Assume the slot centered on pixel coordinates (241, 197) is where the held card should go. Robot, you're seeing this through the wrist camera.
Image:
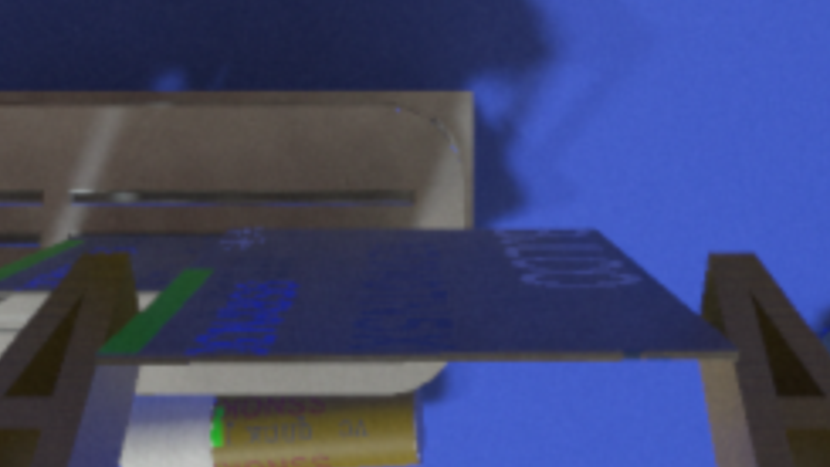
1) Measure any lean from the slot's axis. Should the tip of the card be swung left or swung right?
It should be swung right.
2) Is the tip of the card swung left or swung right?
It's swung left.
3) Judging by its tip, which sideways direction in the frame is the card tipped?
Left
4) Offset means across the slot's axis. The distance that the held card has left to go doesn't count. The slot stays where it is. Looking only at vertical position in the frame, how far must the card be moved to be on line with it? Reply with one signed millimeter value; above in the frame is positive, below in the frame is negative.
+3.3 mm
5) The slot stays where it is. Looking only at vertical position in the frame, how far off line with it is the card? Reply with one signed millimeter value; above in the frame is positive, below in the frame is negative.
-3.3 mm
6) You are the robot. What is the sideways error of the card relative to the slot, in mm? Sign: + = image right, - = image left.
+28.1 mm
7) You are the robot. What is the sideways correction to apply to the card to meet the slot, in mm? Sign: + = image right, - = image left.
-28.1 mm
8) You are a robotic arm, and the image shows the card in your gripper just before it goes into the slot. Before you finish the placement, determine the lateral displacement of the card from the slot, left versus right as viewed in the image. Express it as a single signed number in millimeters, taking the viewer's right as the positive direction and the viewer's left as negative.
+28.1 mm
